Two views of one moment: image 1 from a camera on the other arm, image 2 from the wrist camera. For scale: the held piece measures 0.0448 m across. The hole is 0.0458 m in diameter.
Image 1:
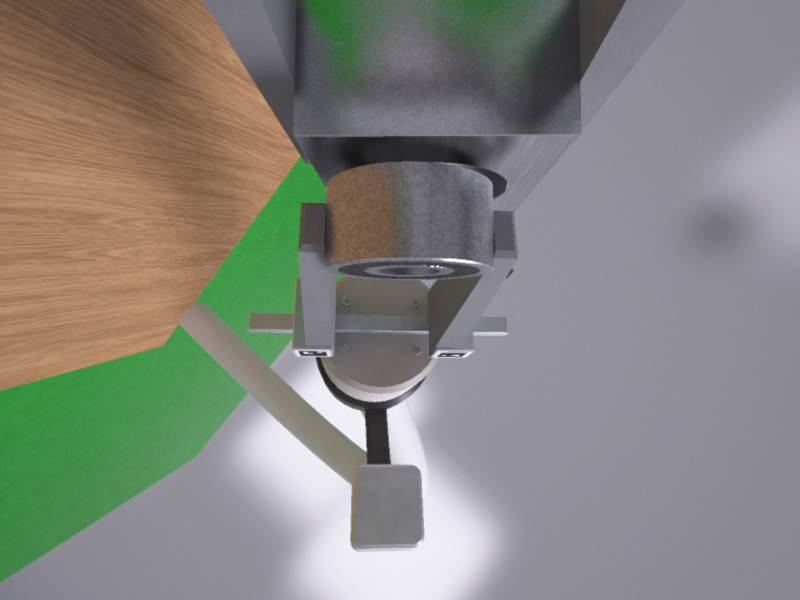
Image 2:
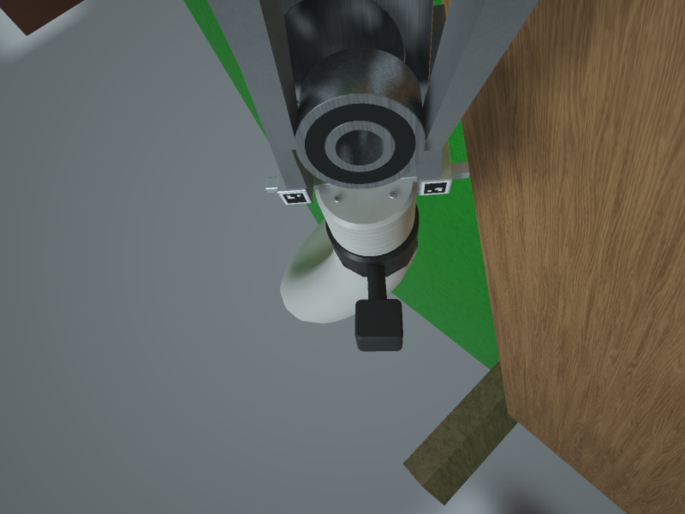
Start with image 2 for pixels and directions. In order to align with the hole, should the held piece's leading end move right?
no

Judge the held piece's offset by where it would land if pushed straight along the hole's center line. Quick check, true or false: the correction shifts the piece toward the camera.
True

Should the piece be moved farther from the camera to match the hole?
No

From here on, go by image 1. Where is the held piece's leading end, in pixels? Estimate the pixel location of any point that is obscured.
(409, 191)

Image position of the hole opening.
(430, 190)

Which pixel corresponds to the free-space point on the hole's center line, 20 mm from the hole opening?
(429, 255)

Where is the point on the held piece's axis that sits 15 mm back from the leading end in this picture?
(409, 245)

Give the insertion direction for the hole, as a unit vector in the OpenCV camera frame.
[0.01, -1.00, 0.06]

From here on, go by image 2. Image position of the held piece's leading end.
(359, 104)

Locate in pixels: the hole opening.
(338, 62)

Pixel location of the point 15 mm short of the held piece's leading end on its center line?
(359, 133)

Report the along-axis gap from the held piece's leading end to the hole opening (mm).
4.8

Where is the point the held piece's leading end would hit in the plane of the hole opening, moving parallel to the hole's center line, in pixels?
(359, 95)

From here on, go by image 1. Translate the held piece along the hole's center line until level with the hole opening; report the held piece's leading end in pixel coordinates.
(409, 174)

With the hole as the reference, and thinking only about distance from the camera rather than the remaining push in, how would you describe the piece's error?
Closer to the camera than the target

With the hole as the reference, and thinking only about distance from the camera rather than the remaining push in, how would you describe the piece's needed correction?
Further from the camera
